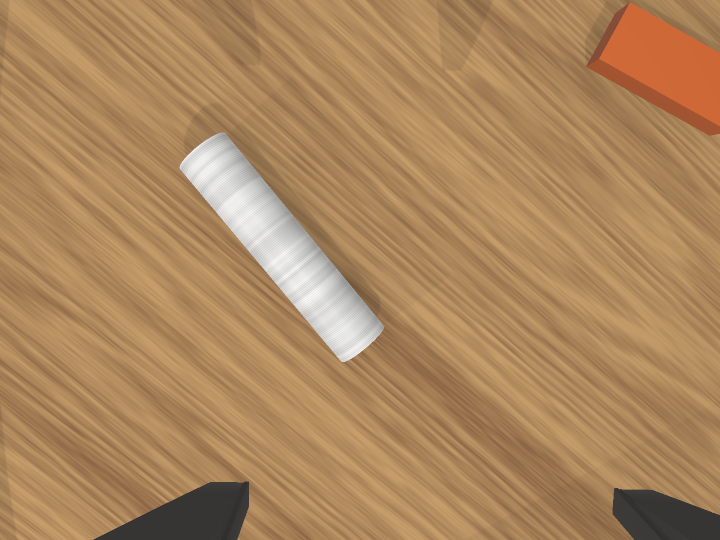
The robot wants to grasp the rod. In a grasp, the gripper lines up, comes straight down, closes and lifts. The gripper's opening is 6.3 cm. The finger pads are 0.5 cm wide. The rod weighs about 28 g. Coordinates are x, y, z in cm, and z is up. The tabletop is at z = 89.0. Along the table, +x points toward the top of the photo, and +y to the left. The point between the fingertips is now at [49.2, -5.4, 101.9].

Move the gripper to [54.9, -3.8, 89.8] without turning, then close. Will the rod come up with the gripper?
No
